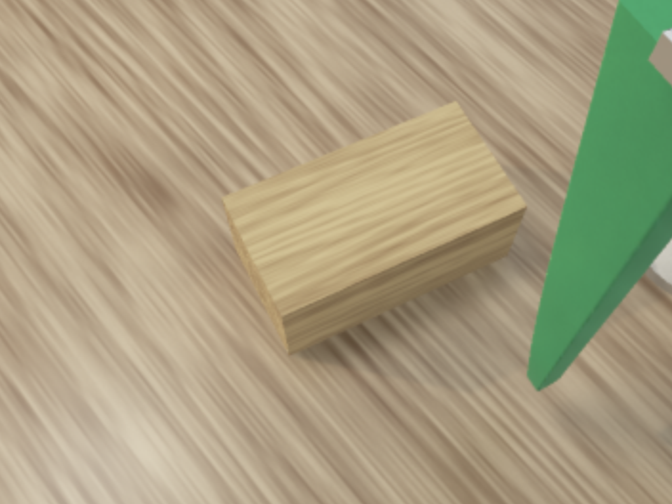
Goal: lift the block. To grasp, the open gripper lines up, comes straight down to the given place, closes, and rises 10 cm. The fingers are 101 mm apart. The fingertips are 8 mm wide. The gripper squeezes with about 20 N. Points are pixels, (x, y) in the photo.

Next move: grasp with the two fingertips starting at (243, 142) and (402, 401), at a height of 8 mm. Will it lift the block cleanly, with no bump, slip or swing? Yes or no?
Yes
